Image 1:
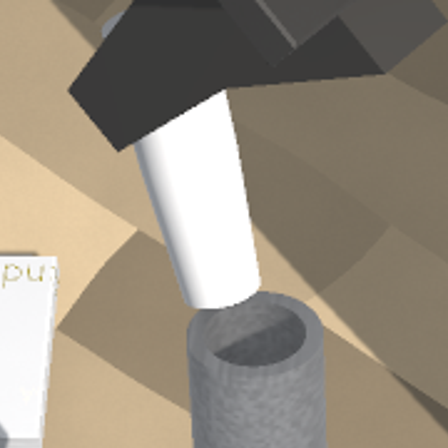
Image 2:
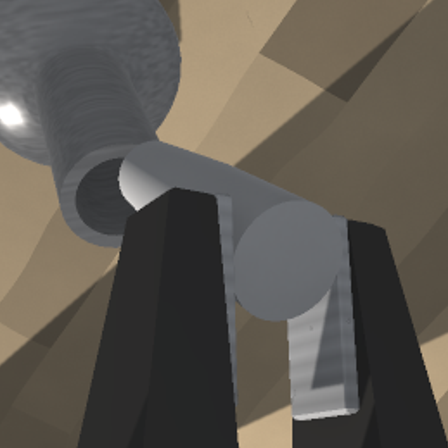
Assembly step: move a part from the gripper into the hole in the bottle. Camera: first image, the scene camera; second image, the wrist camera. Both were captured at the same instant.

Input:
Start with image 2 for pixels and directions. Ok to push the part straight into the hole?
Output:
Not yet. Swing the part's rear end 14.2° left and 9.5° to the far side, pivoting on its tip. Shift the part 6.5 mm left and 4.2 mm to the far side. Then push it straight in.
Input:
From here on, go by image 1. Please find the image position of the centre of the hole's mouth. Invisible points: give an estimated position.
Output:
(254, 333)
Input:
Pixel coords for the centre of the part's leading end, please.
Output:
(222, 290)
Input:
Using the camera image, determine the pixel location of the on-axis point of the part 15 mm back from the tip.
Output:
(199, 202)
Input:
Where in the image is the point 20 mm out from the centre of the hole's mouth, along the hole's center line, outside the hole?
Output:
(250, 229)
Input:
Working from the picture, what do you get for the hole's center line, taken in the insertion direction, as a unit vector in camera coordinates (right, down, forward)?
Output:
[0.02, 0.71, 0.70]
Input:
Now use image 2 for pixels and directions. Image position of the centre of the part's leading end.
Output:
(152, 175)
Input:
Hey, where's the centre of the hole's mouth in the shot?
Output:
(120, 197)
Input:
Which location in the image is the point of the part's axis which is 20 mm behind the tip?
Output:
(203, 207)
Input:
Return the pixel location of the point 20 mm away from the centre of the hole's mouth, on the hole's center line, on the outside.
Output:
(142, 261)
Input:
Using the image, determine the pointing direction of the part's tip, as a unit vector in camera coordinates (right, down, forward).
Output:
[-0.44, -0.33, 0.84]
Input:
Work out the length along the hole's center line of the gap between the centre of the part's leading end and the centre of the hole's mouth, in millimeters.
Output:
3.8 mm
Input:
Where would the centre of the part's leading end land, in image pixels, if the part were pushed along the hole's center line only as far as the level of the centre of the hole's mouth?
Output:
(147, 165)
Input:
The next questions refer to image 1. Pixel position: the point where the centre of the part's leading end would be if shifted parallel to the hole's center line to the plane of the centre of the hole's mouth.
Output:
(223, 310)
